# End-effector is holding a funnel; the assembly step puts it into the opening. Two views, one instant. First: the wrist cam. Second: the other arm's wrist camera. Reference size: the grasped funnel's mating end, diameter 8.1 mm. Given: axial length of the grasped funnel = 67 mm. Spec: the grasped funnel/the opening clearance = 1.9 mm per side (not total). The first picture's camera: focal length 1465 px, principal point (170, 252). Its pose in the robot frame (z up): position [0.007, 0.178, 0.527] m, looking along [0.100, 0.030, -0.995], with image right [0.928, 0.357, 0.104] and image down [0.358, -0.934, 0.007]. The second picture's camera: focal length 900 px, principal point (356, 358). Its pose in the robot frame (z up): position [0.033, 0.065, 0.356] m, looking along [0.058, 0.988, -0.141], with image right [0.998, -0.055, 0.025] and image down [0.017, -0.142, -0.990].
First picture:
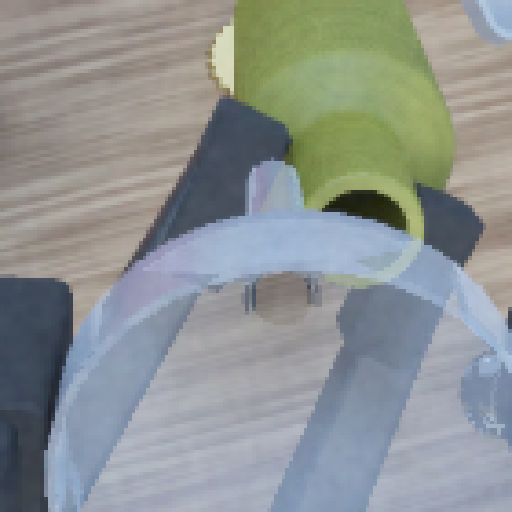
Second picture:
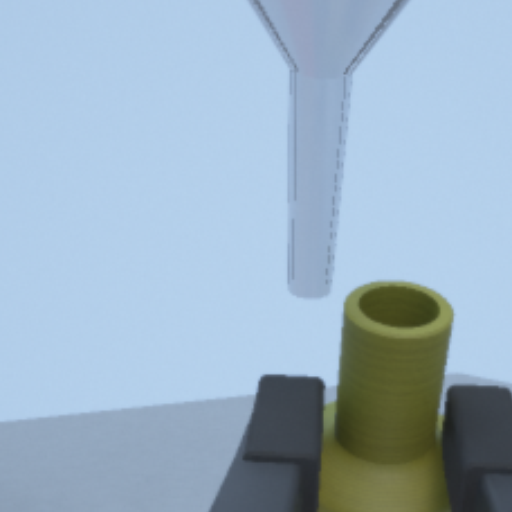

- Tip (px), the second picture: (309, 288)
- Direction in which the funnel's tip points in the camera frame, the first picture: [0.03, -0.42, 0.91]
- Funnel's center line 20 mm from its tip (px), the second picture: (316, 156)
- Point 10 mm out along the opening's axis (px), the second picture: (406, 243)
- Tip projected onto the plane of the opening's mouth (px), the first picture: (273, 181)
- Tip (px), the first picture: (273, 184)
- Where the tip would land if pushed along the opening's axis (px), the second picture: (309, 294)
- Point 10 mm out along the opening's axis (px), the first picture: (367, 266)
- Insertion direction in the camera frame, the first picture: [0.03, -0.42, 0.91]
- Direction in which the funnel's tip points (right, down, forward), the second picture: [-0.08, 0.83, 0.55]
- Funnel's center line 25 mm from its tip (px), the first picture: (280, 271)
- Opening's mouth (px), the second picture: (399, 306)
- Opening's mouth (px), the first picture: (361, 232)

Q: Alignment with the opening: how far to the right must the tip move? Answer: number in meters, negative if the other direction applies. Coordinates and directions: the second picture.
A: +0.013

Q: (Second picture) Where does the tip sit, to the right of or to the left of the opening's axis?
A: Left
